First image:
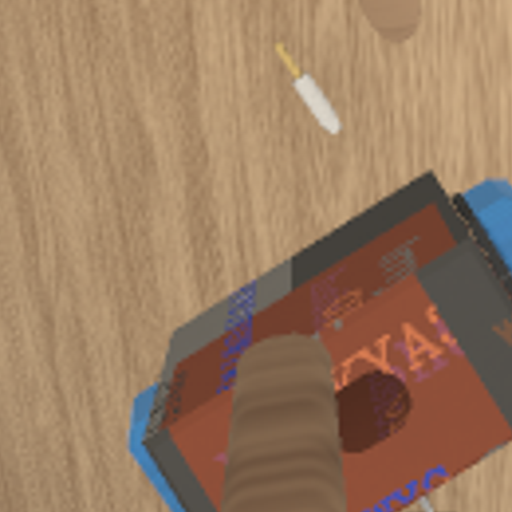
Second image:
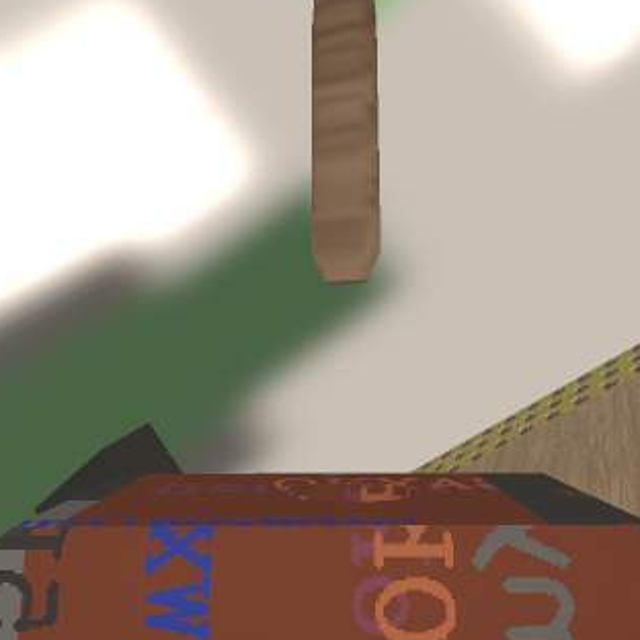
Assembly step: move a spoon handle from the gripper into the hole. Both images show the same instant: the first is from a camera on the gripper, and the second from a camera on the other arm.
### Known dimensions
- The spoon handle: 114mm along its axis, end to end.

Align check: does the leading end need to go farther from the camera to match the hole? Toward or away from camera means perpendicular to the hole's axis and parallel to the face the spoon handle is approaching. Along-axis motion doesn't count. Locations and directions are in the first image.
Yes

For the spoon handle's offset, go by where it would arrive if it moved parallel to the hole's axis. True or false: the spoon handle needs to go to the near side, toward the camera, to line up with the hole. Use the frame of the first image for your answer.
False

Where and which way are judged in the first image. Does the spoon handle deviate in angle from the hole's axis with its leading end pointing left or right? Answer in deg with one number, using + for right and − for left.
0

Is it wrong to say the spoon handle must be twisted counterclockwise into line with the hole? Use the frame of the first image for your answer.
No

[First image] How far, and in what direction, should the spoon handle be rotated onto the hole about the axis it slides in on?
22 degrees counterclockwise

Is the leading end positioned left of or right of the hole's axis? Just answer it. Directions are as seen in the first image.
Left

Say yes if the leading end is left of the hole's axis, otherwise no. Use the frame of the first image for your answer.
Yes

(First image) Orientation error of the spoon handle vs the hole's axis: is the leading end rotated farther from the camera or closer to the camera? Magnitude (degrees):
0°

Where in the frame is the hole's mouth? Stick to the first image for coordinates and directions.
[365, 412]

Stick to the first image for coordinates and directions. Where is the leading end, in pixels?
[284, 352]

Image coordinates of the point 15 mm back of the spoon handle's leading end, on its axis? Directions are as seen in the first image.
[283, 421]

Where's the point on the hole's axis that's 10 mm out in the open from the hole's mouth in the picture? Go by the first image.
[372, 452]

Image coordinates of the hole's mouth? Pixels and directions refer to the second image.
[350, 491]

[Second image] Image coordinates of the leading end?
[346, 282]

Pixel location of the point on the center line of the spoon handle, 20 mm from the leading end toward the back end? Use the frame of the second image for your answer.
[344, 136]

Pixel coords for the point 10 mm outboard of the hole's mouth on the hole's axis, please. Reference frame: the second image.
[350, 379]

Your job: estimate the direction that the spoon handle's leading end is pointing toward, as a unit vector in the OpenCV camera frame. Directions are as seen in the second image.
[0.01, 0.99, -0.15]

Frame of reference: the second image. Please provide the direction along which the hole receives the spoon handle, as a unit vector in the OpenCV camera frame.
[0.00, 0.99, -0.15]

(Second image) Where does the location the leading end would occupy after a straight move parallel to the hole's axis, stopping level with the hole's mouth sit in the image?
[347, 460]

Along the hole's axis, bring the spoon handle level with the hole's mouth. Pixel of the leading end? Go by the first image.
[284, 279]
